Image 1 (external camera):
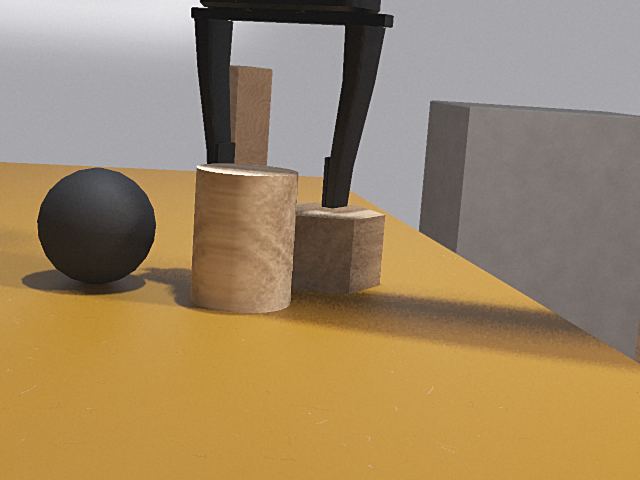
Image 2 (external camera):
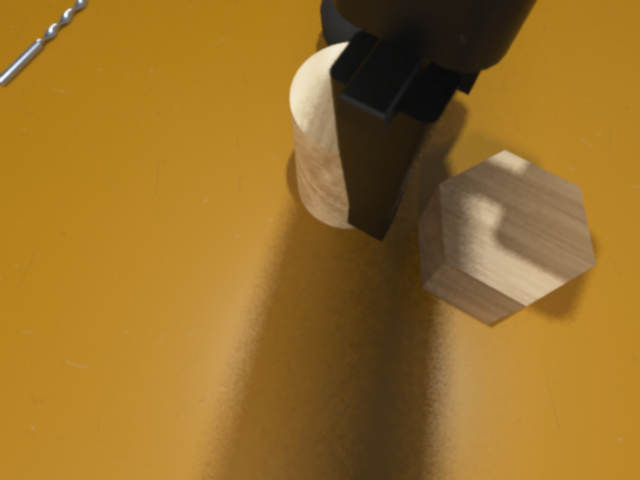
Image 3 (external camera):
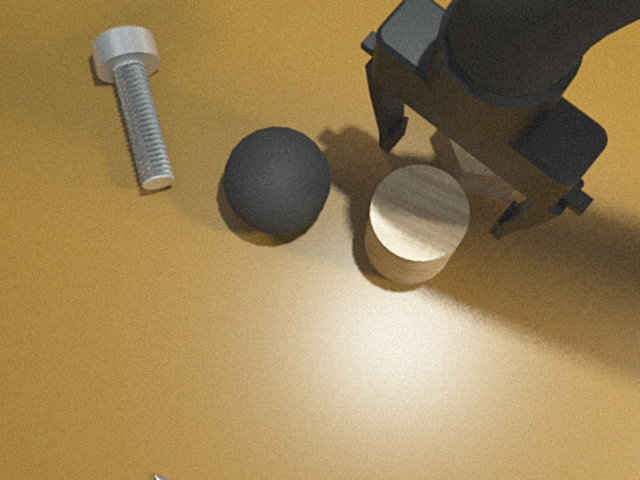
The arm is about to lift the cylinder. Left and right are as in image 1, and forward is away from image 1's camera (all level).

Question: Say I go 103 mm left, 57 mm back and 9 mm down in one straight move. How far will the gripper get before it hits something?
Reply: About 18 mm
